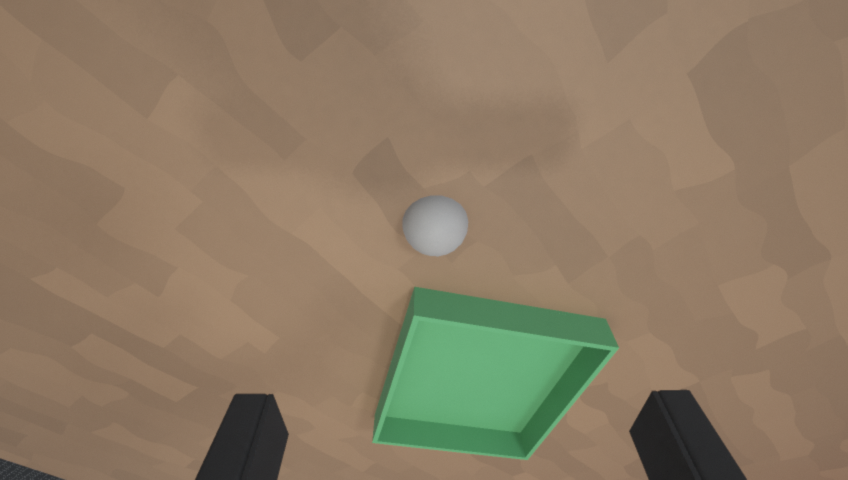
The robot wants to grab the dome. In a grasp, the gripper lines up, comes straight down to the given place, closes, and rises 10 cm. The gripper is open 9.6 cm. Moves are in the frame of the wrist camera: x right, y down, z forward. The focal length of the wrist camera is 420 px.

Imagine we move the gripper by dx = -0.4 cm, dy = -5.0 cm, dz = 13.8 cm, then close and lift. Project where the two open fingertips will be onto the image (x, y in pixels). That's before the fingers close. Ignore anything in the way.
(354, 233) and (514, 232)

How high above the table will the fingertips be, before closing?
1.3 cm

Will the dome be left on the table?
Yes
